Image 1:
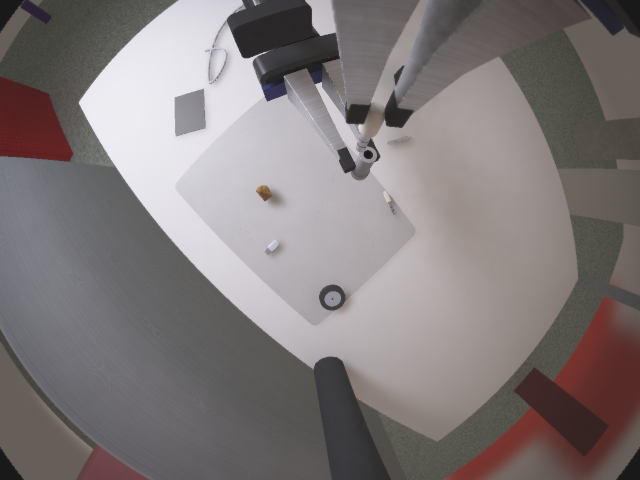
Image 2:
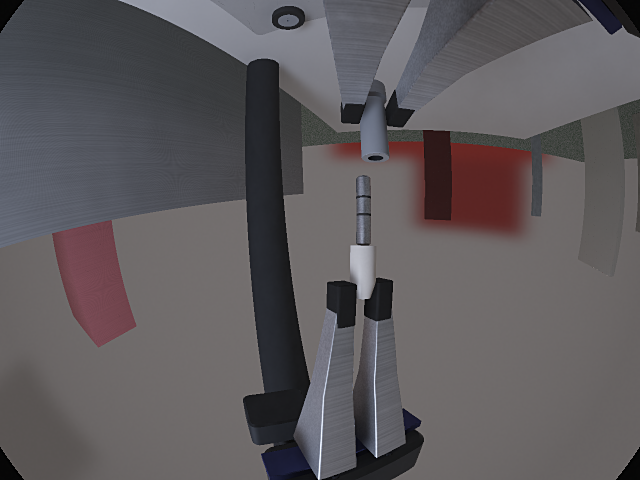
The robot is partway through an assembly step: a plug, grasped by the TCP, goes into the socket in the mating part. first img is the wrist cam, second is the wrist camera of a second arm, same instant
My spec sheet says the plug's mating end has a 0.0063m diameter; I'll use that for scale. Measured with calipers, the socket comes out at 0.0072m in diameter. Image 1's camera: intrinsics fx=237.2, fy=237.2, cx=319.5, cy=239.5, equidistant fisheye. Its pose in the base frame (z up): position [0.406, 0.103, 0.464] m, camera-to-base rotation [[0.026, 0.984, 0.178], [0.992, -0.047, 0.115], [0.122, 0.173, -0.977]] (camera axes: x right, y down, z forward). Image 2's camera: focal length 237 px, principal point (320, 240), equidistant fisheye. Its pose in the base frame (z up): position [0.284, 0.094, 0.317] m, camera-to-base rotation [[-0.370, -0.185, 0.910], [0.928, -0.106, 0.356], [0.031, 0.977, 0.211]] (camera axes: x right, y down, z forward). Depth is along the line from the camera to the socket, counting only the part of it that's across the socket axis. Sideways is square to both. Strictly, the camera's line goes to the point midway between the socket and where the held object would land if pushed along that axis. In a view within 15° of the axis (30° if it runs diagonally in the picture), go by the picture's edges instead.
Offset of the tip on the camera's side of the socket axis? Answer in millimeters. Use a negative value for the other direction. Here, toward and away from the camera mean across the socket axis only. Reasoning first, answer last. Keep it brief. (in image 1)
Image 1: tip at (360, 148), socket at (368, 154)
Image 2: tip at (363, 176), socket at (375, 158)
Let g be the gap along the axis, d the offset away from image 1's camera, and s the offset to the right in image 1
s ≈ -6.7 mm
In image 1 it looks 1.1 mm out along the axis: 0.42 g + 0.91 d + 0.04 s = 1.1
In image 2 it looks 7.9 mm out along the axis: 0.94 g - 0.16 d + 0.32 s = 7.9
Solving: g = 10.1 mm, d = -3.2 mm
Answer: 3.2

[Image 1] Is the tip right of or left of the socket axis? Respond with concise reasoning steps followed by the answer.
Tip at (360, 148), socket at (368, 154)
Gap along the axis ≈ 10.2 mm
Pushed straight in, it lands at (358, 154)
Its miss has a component of 9.4 px left
Scale that way ≈ 1.41 px/mm
Offset = 9.4 / 1.41 = 6.7 mm
Answer: left

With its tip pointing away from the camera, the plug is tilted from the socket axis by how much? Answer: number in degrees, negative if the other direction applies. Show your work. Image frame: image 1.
Tip at (360, 148)
50 mm back along its center line: (376, 110)
If it were straight, that would be at (376, 109)
The difference has a component of 1.2 px toward the camera
At about 1.62 px/mm, that's 1.2 / 1.62 = 0.7 mm
Its tail end leans asin(0.7 / 50) = 1° that way, so its tip points away from the camera
Answer: 1
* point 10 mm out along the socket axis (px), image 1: (371, 149)
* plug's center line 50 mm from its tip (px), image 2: (362, 292)
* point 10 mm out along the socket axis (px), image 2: (376, 178)
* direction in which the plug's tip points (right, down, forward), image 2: [0.01, -1.00, 0.01]
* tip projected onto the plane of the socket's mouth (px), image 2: (362, 155)

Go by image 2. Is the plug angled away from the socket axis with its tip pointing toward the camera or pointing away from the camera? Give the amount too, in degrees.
0 degrees
